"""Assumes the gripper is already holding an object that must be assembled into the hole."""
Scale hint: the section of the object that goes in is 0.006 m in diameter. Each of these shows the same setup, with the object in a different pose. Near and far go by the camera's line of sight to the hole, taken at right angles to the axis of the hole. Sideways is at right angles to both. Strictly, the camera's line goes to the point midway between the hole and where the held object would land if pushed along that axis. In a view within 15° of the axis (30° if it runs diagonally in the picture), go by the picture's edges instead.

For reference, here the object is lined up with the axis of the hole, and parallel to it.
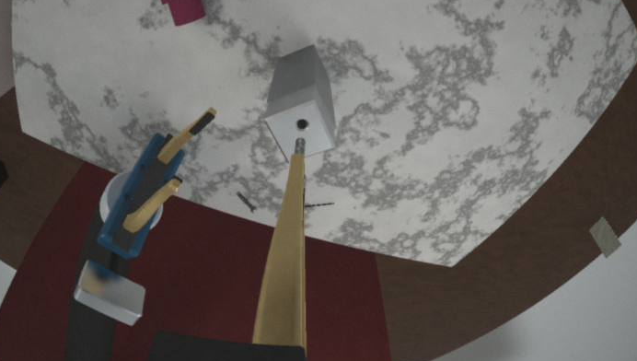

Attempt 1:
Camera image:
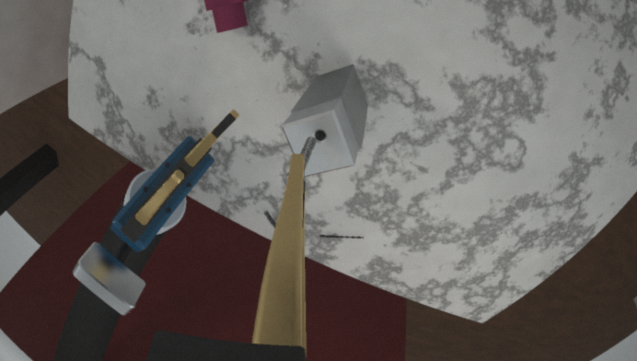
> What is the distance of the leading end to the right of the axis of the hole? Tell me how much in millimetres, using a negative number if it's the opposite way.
-2.9

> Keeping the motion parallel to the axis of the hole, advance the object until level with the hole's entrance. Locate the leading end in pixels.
(314, 135)

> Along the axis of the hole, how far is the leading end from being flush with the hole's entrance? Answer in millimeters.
7.6 mm
